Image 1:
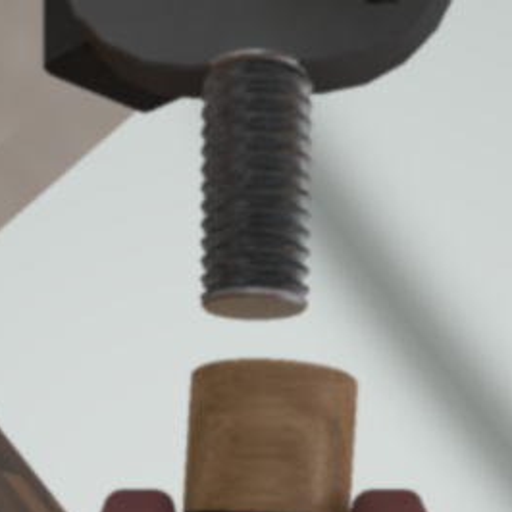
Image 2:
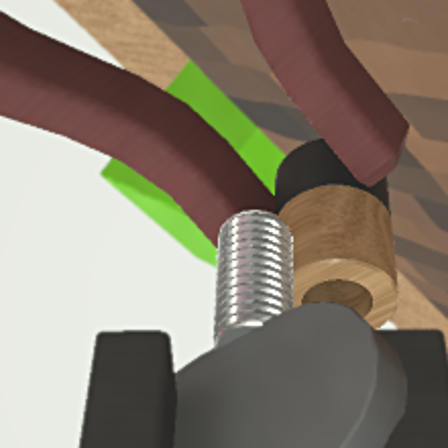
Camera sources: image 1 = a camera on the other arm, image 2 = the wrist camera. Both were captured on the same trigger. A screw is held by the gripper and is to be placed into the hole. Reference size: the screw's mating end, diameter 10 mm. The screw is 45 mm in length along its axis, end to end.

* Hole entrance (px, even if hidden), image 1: (274, 376)
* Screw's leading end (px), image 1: (254, 309)
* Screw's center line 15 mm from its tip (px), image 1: (256, 138)
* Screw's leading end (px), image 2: (255, 236)
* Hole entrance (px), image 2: (337, 303)
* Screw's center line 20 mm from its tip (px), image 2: (254, 347)
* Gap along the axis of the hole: 1.8 mm
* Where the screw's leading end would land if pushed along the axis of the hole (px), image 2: (255, 226)
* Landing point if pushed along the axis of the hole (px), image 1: (253, 329)
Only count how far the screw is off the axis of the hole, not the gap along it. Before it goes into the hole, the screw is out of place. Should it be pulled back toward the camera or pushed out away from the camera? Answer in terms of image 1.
Pushed out
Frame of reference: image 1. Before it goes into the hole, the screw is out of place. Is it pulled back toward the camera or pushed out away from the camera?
Pulled back
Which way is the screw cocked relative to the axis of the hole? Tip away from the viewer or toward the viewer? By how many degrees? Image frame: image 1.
2 degrees away
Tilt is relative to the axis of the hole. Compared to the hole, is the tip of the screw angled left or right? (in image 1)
Right.
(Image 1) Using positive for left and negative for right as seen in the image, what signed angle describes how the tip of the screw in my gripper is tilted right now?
-3°
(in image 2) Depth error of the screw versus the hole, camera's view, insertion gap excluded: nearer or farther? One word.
nearer
